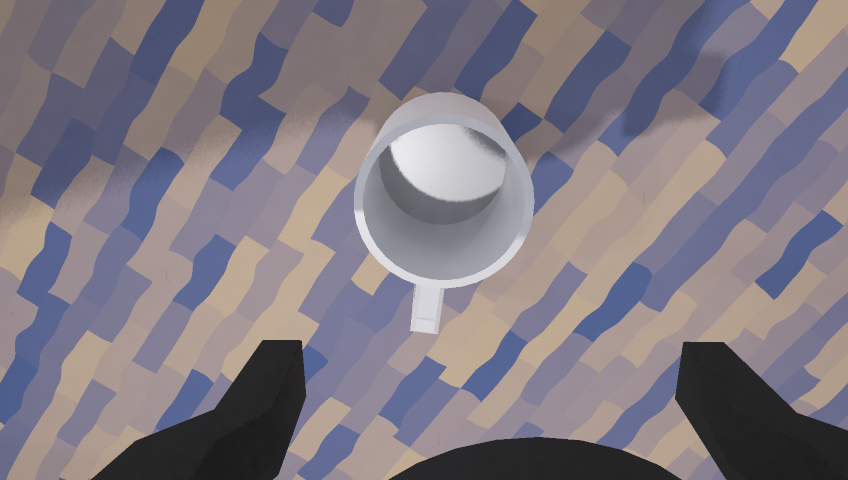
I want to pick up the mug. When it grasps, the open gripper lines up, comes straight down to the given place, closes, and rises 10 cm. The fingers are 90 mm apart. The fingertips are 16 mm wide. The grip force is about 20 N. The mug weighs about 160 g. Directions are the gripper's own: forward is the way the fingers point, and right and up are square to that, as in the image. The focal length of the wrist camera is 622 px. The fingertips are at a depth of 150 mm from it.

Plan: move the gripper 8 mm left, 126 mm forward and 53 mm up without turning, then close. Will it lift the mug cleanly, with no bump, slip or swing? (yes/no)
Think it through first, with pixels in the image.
Open fingertips: (337, 91) and (560, 90)
Their height above the table: 44 mm
Way in: clear.
The fingers overlap it by 31 mm from their tips.
They meet a corner or a slope.
That's too steep for friction to hold.
Answer: no

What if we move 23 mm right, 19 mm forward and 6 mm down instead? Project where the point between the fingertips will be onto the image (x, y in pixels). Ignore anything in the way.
(568, 353)

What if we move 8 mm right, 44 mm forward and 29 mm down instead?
(501, 377)

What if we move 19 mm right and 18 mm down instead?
(563, 433)

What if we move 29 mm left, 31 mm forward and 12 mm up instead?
(380, 276)

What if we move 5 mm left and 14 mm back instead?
(472, 403)

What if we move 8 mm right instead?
(524, 370)
